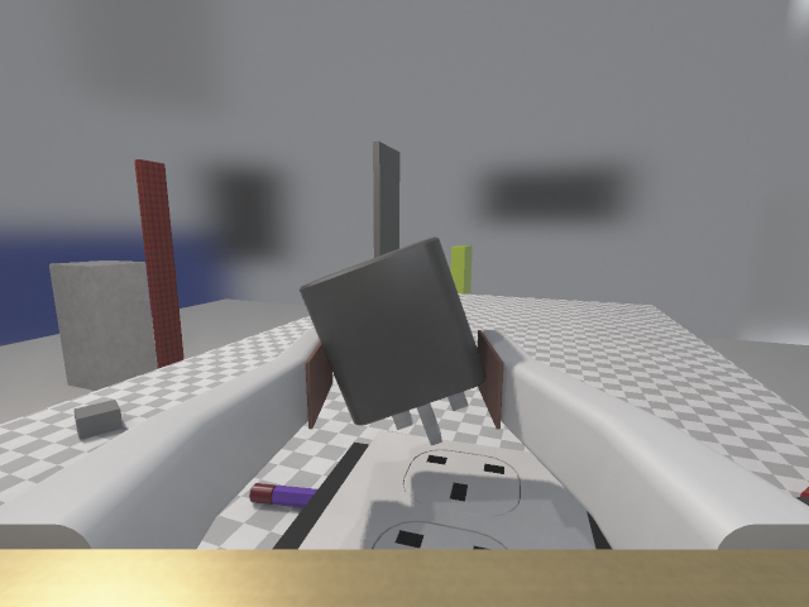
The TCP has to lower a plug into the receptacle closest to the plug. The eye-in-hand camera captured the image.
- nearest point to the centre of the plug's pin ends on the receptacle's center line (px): (463, 428)
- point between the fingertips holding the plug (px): (404, 356)
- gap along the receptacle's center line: 19.8 mm
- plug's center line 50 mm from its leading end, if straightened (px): (437, 288)
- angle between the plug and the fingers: 93°
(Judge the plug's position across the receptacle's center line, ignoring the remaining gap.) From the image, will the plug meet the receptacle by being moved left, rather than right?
No
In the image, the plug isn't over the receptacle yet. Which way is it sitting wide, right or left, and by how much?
Left, 10.2 mm
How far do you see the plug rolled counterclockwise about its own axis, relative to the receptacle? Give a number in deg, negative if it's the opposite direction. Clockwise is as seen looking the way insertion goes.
15
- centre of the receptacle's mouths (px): (461, 478)
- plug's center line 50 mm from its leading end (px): (385, 297)
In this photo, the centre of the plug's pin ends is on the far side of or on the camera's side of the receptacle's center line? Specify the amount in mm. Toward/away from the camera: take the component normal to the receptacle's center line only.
camera's side, 1.4 mm
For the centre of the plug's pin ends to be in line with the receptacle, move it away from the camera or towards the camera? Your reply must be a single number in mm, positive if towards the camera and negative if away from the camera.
-1.4
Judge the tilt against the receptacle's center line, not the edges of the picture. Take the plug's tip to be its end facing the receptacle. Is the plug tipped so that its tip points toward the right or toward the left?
Its tip points toward the right.
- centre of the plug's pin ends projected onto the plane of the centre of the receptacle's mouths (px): (433, 478)
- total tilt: 20°
